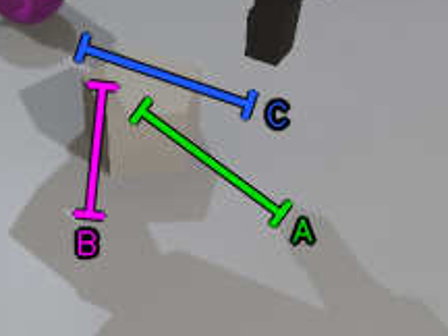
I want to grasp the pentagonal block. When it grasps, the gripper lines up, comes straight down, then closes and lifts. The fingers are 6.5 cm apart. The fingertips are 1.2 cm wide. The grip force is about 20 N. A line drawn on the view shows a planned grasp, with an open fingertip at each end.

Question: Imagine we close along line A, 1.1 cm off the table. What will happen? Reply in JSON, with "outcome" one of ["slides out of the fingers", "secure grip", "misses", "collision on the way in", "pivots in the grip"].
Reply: {"outcome": "collision on the way in"}
